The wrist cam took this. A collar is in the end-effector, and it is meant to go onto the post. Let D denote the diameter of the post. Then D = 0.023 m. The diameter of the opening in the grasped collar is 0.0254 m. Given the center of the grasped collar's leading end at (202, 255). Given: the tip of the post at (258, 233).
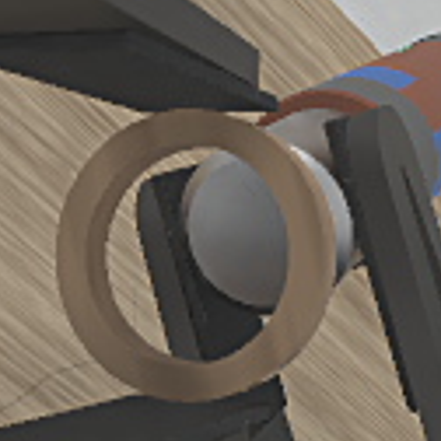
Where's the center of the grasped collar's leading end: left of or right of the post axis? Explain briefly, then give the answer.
Leading end at (202, 255), post at (258, 233)
Gap along the axis ≈ 7.4 mm
Pushed straight on, it lands at (224, 239)
Its miss has a component of 33.6 px left
Scale that way ≈ 7.58 px/mm
Offset = 33.6 / 7.58 = 4.4 mm
Final answer: left

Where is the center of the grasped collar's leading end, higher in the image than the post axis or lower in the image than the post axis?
lower

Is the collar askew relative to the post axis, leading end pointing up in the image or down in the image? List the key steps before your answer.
Leading end at (202, 255)
10 mm back along its center line: (165, 253)
If it were straight, that would be at (167, 279)
The difference has a component of 24.5 px up in the image
At about 8.73 px/mm, that's 24.5 / 8.73 = 2.8 mm
Its tail end leans asin(2.8 / 10) = 16° that way, so its leading end points down in the image
Final answer: down

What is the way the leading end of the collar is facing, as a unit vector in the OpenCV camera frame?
[0.31, 0.04, 0.95]

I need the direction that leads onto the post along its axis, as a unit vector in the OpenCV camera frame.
[0.30, -0.24, 0.92]

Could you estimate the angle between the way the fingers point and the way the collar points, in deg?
0°

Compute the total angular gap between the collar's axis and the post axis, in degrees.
16°
